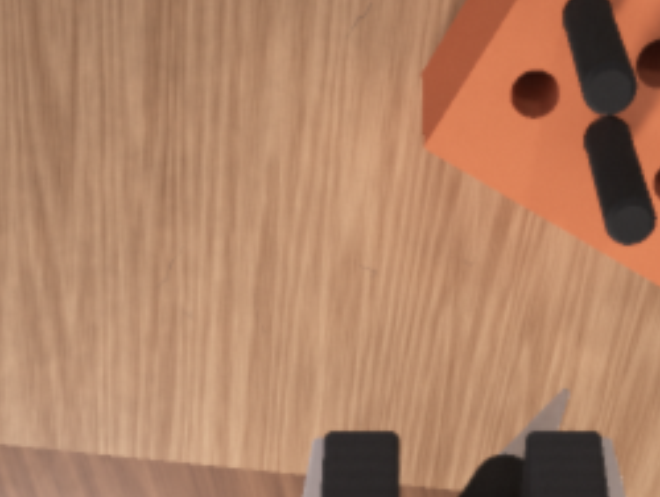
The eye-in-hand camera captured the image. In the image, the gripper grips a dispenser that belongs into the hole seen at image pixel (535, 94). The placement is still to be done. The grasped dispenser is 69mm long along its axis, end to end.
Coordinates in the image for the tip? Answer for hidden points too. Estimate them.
(564, 393)

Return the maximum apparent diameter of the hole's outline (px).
51

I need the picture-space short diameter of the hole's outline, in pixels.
47

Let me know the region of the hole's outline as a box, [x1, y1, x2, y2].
[510, 69, 559, 118]

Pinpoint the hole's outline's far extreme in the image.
(539, 117)

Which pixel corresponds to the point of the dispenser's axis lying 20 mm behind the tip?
(534, 444)

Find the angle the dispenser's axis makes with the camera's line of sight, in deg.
21.6

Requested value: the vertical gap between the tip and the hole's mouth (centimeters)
8.05

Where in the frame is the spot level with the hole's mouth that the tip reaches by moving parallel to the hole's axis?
(526, 157)

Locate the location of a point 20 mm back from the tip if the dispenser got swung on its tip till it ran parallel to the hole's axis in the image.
(578, 477)

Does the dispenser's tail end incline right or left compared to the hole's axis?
Left

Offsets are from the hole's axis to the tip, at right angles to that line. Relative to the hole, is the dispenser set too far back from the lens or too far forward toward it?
Too far back from the lens, 11.2 mm.

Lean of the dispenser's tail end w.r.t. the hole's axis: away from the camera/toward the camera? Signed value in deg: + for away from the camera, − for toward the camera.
-16.0

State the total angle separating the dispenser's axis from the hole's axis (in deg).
20.9
